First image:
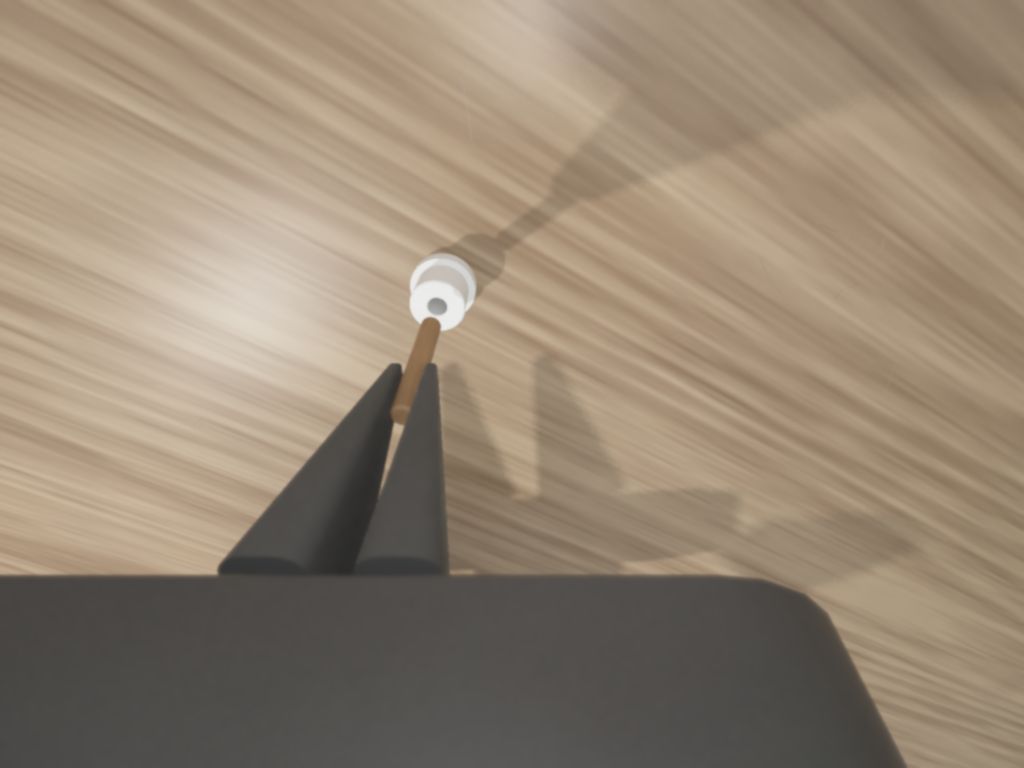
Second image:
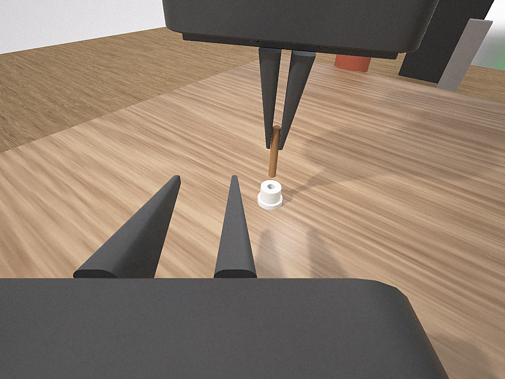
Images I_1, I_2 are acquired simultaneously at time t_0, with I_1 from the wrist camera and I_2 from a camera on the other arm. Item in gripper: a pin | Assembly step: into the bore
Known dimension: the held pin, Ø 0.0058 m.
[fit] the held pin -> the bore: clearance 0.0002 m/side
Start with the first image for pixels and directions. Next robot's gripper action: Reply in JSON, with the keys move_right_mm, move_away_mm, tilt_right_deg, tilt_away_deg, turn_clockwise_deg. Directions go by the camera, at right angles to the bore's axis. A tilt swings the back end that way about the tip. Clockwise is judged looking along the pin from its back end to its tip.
{"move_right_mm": 0.1, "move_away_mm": -0.1, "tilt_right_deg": 0, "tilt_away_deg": 0, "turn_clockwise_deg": 0}
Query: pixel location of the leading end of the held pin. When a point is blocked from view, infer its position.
[431, 324]
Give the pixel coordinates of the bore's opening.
[437, 306]
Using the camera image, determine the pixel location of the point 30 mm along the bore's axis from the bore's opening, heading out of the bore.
[420, 361]
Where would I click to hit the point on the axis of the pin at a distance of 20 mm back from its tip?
[419, 362]
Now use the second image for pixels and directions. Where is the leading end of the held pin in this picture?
[272, 175]
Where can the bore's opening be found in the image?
[271, 186]
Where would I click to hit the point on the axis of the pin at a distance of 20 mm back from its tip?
[274, 154]
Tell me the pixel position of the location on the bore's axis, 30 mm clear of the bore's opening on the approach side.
[274, 155]
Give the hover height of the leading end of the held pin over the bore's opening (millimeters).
10.8
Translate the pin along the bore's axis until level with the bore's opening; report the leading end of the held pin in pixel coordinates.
[271, 186]
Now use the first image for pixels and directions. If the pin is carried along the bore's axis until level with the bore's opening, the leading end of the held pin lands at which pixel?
[437, 307]
